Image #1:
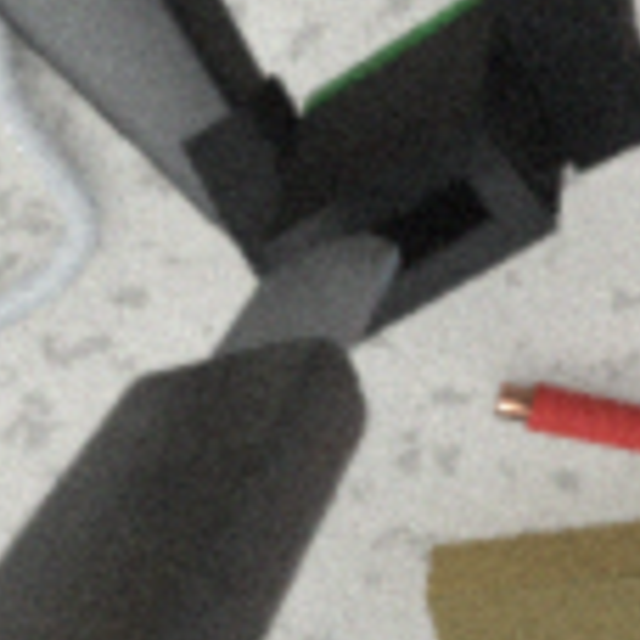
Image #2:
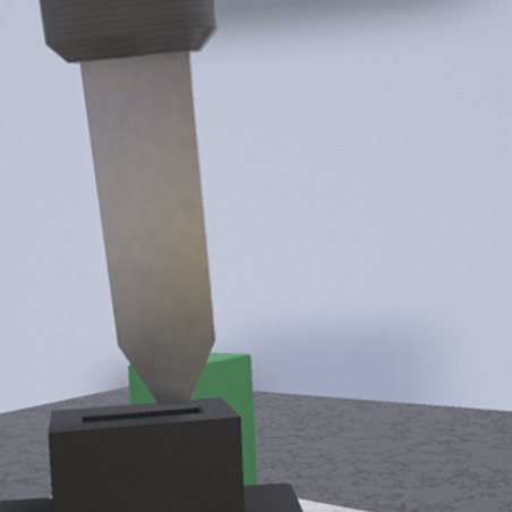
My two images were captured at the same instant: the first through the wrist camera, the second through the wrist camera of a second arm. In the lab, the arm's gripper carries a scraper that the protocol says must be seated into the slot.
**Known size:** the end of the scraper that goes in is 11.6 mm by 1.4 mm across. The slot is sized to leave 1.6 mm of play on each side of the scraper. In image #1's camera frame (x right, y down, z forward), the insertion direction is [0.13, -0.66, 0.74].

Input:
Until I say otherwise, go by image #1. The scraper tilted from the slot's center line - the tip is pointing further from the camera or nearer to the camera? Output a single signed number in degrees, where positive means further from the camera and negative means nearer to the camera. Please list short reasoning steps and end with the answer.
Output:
If it were straight, the scraper would be seen about 31° from end-on
It's seen about 20° from end-on
Its tail end leans 31 - 20 = 11° nearer to the camera, so its tip points further from the camera
=> 11
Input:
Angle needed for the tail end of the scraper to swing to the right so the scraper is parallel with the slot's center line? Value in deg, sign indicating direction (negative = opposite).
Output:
6
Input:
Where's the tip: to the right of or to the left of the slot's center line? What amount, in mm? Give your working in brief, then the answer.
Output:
Tip at [348, 241], slot at [407, 240]
Gap along the axis ≈ 1.6 mm
Pushed straight in, it lands at [350, 231]
Its miss has a component of 57.5 px to the left
Scale that way ≈ 11.72 px/mm
Offset = 57.5 / 11.72 = 4.9 mm
=> 4.9 mm left
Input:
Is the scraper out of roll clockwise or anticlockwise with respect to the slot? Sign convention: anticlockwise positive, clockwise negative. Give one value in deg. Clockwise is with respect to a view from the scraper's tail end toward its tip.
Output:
-17
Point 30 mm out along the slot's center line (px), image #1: [365, 438]
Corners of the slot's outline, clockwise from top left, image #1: [322, 261], [463, 177], [494, 219], [354, 300]
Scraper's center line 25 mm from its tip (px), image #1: [289, 337]
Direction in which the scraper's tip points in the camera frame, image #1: [0.18, -0.47, 0.86]
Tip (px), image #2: [174, 403]
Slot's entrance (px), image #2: [142, 413]
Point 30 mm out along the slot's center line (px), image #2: [129, 170]
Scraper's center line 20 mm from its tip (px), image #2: [155, 241]
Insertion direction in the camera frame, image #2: [0.04, 1.00, 0.07]
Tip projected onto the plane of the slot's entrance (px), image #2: [174, 416]
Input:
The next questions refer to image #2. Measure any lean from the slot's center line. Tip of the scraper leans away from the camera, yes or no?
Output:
Yes
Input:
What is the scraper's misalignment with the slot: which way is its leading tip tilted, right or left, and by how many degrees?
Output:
Right, 4 degrees
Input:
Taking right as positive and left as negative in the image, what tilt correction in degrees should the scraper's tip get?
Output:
-4°
